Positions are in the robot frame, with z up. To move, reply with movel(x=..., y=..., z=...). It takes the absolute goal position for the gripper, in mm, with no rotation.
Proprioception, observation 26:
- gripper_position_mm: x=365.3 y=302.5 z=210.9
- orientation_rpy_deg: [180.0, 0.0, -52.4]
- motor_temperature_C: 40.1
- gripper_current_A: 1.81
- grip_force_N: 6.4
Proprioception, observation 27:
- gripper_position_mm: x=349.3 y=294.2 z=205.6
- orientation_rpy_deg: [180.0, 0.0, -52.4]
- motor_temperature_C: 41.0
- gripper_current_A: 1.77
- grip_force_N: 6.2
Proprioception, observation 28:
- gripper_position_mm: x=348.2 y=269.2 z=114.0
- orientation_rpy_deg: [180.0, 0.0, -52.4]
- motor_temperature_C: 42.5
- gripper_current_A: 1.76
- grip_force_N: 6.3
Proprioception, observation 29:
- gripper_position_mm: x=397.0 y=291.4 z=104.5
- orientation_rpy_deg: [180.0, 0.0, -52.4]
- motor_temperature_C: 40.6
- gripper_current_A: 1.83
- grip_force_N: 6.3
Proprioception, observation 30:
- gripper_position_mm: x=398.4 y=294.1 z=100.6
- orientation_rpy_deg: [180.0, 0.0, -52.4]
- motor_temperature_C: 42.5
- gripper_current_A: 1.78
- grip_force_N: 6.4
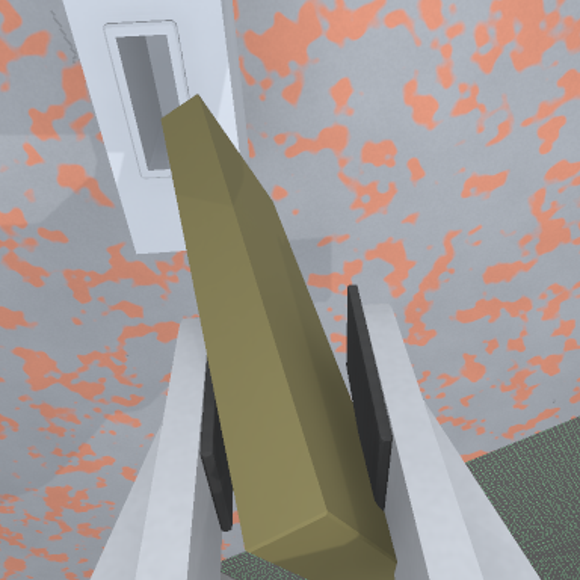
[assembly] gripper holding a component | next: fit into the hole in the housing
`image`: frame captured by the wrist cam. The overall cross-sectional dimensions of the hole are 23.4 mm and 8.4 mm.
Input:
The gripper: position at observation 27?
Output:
x=349.3 y=294.2 z=205.6
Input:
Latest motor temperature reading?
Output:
42.5 C
